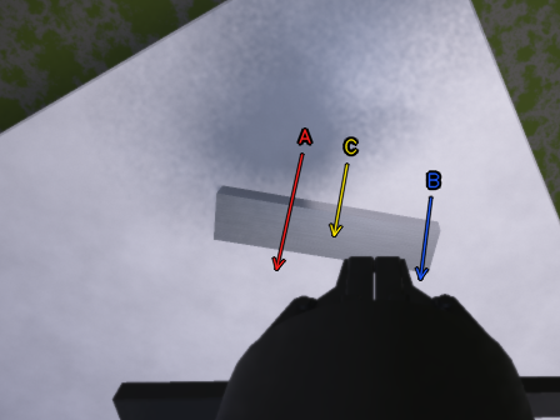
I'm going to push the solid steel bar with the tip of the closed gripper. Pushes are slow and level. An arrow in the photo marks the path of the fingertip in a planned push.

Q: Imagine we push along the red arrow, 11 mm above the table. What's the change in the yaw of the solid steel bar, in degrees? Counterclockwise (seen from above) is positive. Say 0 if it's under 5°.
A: 41
